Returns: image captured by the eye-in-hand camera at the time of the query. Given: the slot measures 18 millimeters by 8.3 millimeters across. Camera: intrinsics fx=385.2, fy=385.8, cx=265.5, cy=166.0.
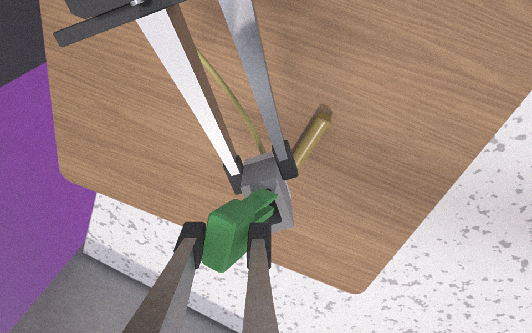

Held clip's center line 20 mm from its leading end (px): (243, 223)
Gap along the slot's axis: 4.0 mm
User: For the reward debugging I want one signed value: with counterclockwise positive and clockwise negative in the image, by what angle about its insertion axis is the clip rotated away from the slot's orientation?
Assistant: -31°
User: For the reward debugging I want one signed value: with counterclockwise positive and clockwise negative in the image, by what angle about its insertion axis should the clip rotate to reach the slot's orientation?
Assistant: 31°
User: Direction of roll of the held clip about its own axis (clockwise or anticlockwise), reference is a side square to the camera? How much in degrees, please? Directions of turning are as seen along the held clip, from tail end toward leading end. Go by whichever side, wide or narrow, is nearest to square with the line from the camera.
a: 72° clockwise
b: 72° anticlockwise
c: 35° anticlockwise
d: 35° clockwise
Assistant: c
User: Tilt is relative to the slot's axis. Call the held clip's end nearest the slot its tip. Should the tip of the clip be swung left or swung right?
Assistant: It should be swung left.
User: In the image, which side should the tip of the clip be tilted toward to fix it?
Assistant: Left
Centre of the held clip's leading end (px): (265, 207)
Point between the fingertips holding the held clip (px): (227, 231)
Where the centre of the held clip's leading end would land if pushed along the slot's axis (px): (265, 202)
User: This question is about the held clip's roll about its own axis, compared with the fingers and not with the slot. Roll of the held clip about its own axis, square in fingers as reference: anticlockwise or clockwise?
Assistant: Clockwise
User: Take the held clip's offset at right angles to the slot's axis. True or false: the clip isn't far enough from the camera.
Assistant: True
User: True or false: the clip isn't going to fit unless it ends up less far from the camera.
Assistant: False
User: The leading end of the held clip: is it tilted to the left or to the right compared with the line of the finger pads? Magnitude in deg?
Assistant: 24° right
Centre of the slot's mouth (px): (267, 207)
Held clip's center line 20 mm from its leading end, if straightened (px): (264, 233)
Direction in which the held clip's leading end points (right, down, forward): [0.42, -0.22, 0.88]
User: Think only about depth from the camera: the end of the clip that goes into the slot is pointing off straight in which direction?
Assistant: Away from the camera
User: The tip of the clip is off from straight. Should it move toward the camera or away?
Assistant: toward
